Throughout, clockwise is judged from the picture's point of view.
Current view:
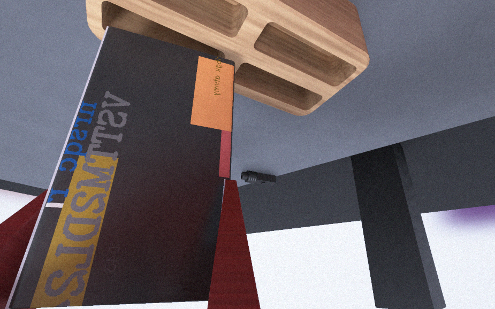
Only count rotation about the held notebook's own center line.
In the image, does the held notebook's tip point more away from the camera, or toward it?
away

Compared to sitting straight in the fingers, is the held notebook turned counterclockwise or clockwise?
clockwise

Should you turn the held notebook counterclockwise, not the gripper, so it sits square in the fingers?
yes
